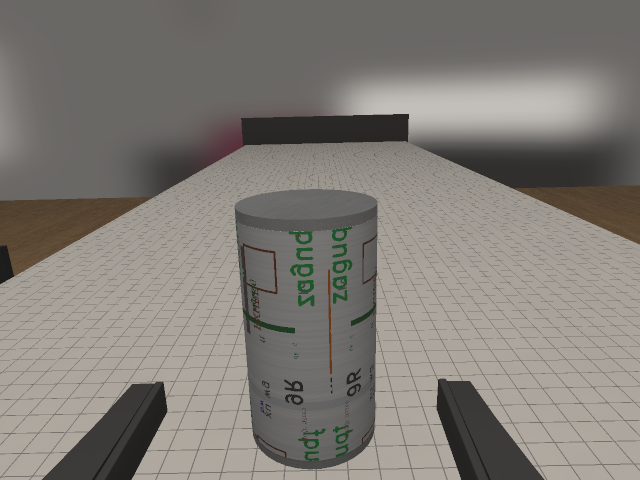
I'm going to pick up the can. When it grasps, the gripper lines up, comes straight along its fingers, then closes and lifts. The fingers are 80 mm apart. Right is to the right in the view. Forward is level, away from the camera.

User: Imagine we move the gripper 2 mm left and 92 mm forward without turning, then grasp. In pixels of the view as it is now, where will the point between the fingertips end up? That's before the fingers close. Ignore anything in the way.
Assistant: [303, 278]

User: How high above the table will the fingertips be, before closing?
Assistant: 84 mm

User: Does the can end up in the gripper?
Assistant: Yes
